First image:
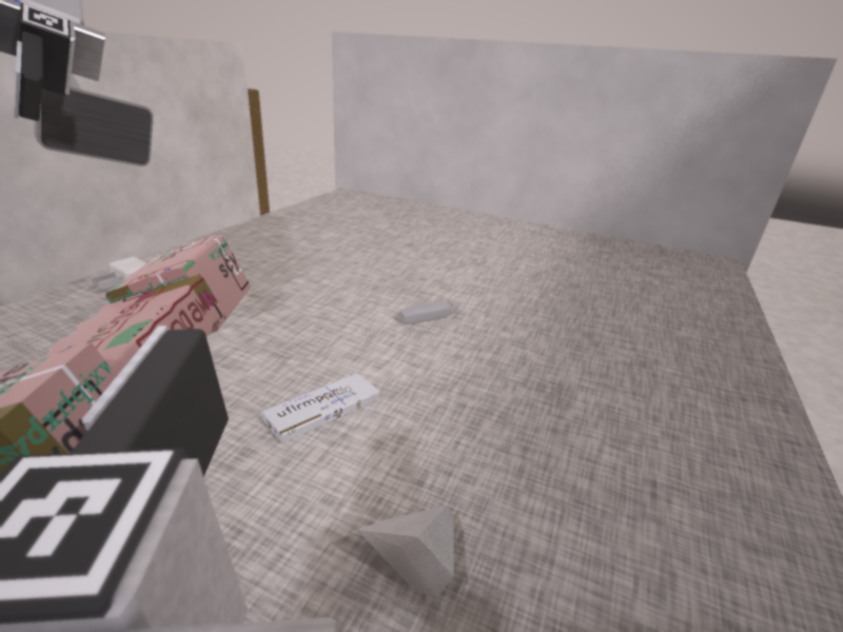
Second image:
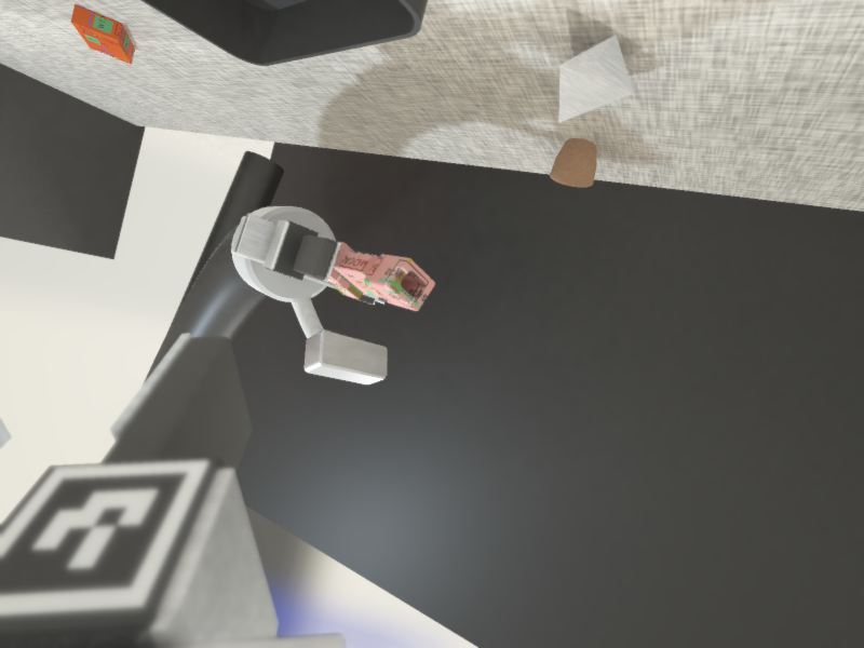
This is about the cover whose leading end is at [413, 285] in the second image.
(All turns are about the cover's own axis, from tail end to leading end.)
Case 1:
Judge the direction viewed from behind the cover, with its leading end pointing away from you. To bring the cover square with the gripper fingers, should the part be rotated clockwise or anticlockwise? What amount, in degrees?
18° clockwise

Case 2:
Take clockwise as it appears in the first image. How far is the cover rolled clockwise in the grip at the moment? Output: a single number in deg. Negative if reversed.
-18

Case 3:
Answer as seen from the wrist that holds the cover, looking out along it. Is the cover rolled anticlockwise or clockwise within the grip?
anticlockwise

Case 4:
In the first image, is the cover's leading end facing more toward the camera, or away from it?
away
